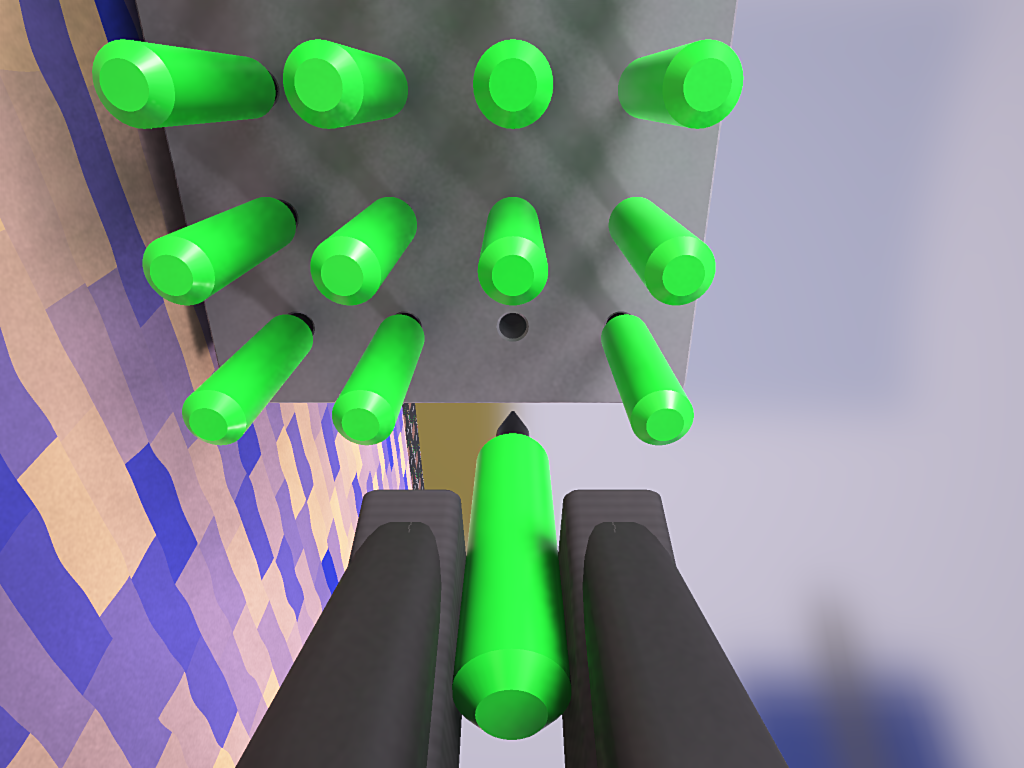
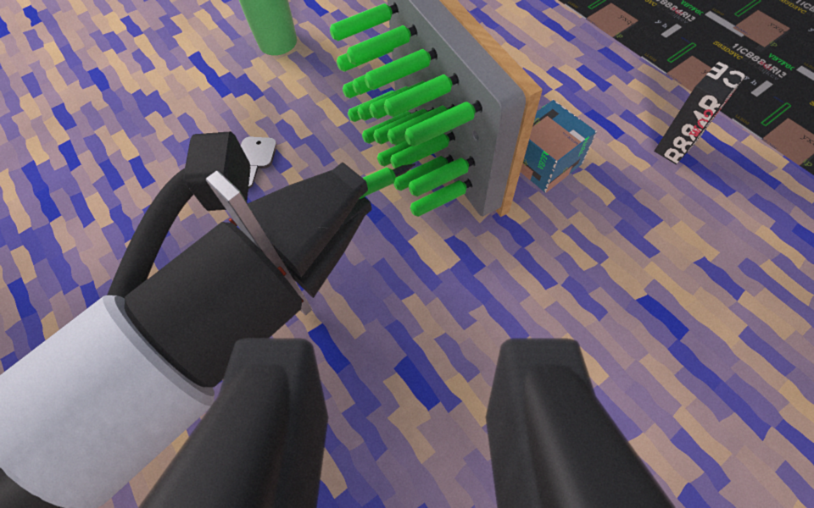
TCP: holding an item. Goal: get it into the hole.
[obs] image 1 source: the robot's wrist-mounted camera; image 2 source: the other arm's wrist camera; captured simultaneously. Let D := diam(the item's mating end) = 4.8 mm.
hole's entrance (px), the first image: (512, 326)
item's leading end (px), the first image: (512, 412)
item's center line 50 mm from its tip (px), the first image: (511, 693)
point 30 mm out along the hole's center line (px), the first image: (512, 388)
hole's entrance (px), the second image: (475, 135)
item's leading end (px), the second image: (415, 164)
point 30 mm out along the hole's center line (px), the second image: (429, 157)
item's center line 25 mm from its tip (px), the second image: (374, 182)
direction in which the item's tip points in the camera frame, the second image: [0.89, -0.43, 0.17]
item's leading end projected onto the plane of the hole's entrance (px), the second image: (475, 135)
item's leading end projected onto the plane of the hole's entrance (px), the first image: (512, 326)

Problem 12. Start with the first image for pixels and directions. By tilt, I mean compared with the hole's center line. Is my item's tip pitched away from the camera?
Yes.

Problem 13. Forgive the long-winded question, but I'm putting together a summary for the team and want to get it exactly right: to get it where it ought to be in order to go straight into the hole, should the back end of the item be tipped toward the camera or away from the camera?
Away

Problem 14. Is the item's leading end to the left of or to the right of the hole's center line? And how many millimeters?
0 mm

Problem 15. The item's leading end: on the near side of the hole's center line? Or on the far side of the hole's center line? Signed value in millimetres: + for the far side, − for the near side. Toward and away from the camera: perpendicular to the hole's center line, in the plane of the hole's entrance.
0

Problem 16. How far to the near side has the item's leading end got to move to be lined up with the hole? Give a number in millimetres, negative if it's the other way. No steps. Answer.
0

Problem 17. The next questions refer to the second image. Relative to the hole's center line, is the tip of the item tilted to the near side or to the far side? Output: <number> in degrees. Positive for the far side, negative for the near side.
-1
